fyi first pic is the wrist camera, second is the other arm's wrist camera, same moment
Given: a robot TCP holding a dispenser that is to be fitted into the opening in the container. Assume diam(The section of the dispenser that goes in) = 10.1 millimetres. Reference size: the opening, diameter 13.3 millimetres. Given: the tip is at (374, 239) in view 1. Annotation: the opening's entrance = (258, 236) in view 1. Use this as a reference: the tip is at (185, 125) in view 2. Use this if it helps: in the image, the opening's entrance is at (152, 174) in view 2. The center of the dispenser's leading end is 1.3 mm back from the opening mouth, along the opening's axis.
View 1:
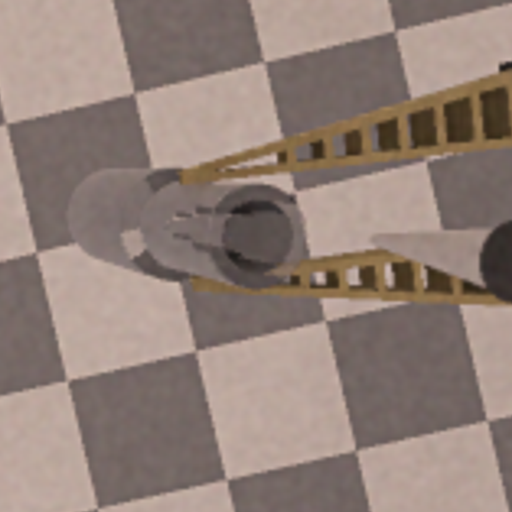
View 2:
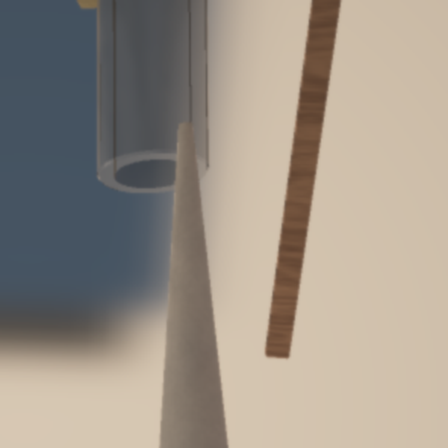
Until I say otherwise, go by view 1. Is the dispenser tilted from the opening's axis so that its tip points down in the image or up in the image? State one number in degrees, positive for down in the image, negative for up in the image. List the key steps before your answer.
Tip at (374, 239)
30 mm back along its center line: (450, 251)
If it were straight, that would be at (450, 248)
The difference has a component of 2.6 px down in the image
At about 6.2 px/mm, that's 2.6 / 6.2 = 0.4 mm
Its rear end leans asin(0.4 / 30) = 1° that way, so its tip points up in the image
=> -1
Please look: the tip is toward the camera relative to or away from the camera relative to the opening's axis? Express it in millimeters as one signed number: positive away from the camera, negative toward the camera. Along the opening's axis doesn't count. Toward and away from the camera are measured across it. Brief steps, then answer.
View 1: tip at (374, 239), opening at (258, 236)
View 2: tip at (185, 125), opening at (152, 174)
Let g be the gap along the axis, d the offset away from view 1's camera, and s the offset downward in view 1
s ≈ -2.2 mm
In view 1 it looks 21.2 mm out along the axis: 0.32 g + 0.95 d + 0.01 s = 21.2
In view 2 it looks -6.4 mm out along the axis: 0.94 g - 0.34 d + 0.11 s = -6.4
Solving: g = 1.4 mm, d = 21.9 mm
=> +21.9
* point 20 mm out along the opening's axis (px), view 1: (296, 242)
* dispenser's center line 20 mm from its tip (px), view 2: (188, 264)
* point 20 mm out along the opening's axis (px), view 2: (153, 289)
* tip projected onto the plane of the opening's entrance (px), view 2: (185, 116)
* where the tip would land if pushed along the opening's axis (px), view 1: (371, 239)
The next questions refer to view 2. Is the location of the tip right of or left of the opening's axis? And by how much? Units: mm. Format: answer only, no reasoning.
5.1 mm right
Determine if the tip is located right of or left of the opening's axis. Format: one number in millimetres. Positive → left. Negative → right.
-5.1
